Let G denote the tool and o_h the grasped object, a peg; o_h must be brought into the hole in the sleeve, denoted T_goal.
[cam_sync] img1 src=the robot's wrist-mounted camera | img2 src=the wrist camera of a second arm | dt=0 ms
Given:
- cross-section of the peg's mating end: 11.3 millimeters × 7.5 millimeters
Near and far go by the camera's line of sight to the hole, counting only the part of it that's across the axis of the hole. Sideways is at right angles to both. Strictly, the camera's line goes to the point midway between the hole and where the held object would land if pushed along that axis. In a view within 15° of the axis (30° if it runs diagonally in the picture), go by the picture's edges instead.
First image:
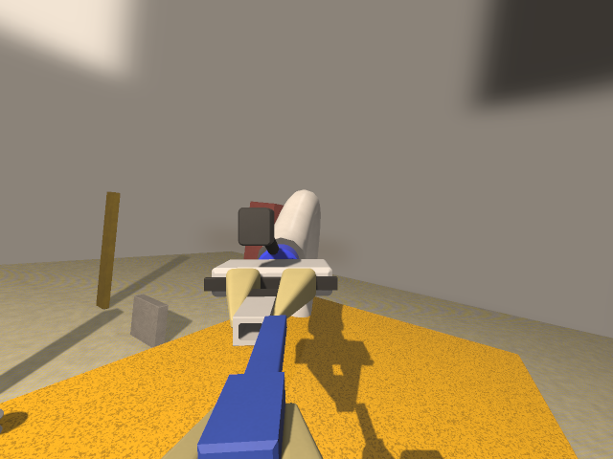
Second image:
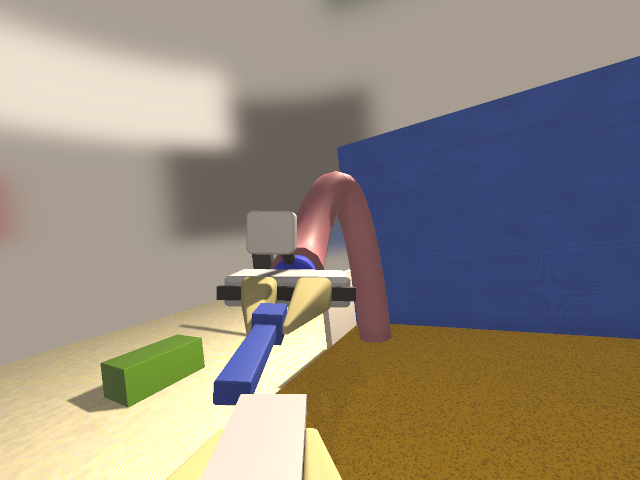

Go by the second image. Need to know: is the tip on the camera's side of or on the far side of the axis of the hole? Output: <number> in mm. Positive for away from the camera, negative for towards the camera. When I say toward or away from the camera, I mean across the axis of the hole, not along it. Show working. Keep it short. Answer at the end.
The second image: tip at [231, 394], hole at [273, 419]
The first image: tip at [275, 322], hole at [250, 331]
Let g be the gap along the axis, d the offset away from the second image's camera, and s the offset to the right in the second image
s ≈ -14.4 mm
In the second image it looks 3.8 mm out along the axis: 0.57 g - 0.81 d - 0.11 s = 3.8
In the first image it looks -8.5 mm out along the axis: 0.42 g + 0.65 d + 0.63 s = -8.5
Solving: g = 2.7 mm, d = -0.9 mm
Final answer: -0.9
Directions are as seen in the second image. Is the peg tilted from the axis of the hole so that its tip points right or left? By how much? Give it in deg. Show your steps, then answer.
Tip at [231, 394]
50 mm back along its center line: [263, 334]
If it were straight, that would be at [263, 334]
The difference has a component of 0.1 px right
At about 2.05 px/mm, that's 0.1 / 2.05 = 0.0 mm
Its back end leans asin(0.0 / 50) = 0° that way
Final answer: 0 deg
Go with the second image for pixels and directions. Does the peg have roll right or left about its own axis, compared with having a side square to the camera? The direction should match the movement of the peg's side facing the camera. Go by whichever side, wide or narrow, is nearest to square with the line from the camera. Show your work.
Across its tip, its midline runs from [214, 393] to [248, 394]
Square to the camera, that would run from [216, 386] to [246, 402]
So it's rolled about 26° left
Final answer: Left
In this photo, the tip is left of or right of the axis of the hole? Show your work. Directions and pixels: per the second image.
Tip at [231, 394], hole at [273, 419]
Gap along the axis ≈ 2.7 mm
Pushed straight in, it lands at [228, 399]
Its miss has a component of 49.2 px left
Scale that way ≈ 3.41 px/mm
Offset = 49.2 / 3.41 = 14.4 mm
Final answer: Left
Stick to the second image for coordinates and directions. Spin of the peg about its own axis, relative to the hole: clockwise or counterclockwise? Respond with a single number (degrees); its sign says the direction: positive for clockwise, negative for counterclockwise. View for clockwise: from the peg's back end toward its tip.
-2
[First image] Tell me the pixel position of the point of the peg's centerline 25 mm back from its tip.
[270, 345]
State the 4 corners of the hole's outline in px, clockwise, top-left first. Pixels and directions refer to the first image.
[238, 323], [263, 322], [263, 340], [238, 340]
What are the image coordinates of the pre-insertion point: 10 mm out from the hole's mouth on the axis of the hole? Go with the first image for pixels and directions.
[247, 340]
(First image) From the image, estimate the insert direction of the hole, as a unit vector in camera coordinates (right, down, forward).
[-0.03, -0.02, 1.00]
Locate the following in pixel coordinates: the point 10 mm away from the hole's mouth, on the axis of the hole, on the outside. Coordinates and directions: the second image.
[278, 398]
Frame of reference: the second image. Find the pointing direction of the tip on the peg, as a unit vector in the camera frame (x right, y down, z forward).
[0.01, 0.01, -1.00]
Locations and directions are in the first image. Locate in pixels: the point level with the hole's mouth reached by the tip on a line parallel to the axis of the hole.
[276, 320]
